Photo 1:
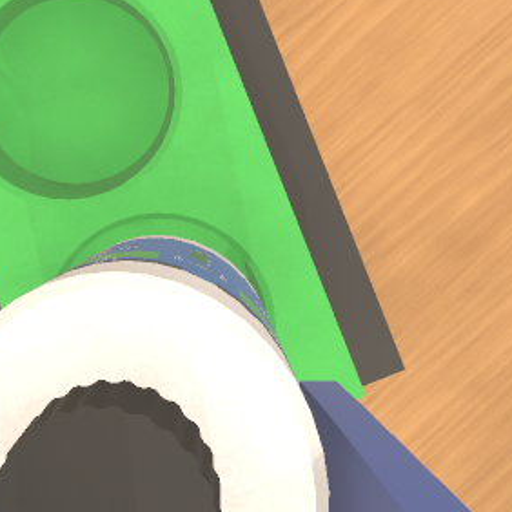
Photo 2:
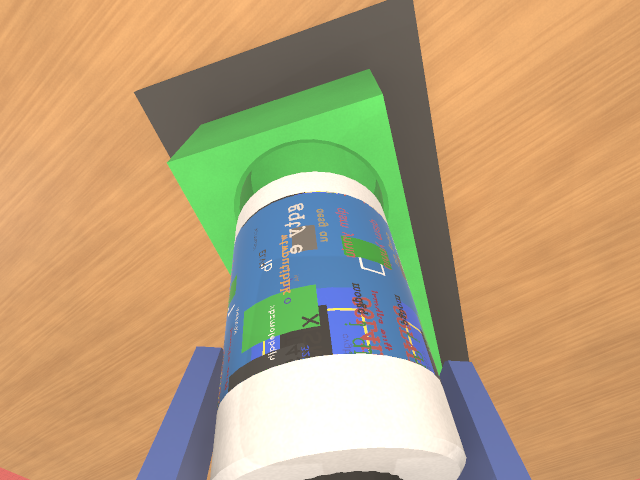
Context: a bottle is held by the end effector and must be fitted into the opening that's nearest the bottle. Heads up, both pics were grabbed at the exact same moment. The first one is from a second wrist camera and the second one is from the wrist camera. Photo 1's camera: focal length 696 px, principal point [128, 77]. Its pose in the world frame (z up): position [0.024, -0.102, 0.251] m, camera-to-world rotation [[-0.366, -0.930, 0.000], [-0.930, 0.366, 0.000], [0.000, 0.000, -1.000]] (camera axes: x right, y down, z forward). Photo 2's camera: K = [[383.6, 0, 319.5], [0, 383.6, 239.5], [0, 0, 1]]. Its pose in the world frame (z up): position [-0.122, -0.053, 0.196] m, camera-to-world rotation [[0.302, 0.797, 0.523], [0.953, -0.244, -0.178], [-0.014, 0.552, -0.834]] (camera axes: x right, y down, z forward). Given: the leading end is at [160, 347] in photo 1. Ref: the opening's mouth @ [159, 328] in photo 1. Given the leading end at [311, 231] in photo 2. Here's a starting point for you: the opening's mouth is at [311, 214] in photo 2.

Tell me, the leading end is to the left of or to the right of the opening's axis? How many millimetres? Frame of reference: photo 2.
right, 0.5 mm
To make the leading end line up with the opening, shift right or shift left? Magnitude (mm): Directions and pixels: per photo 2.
left, 0.5 mm
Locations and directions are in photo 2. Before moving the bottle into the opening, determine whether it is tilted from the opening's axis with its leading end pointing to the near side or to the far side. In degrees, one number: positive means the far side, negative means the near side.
-9
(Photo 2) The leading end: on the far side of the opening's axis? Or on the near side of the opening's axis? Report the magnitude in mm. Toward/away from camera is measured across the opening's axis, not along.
near side, 0.1 mm
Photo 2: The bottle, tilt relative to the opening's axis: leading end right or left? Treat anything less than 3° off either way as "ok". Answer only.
left
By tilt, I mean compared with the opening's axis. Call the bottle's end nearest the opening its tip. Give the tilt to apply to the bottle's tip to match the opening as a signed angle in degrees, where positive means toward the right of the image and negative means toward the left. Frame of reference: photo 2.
+7°
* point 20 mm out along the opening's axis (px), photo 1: [163, 356]
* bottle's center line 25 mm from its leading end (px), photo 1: [152, 371]
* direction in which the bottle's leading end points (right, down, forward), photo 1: [0.12, 0.16, 0.98]
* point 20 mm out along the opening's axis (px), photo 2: [309, 240]
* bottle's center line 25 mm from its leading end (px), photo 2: [316, 278]
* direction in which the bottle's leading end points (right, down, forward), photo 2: [-0.09, -0.68, 0.73]
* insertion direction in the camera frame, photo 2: [0.01, -0.55, 0.83]
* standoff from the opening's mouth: 13.7 mm
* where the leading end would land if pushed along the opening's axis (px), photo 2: [312, 214]
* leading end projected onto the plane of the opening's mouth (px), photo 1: [158, 328]
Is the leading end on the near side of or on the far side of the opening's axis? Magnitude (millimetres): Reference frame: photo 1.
0.0 mm
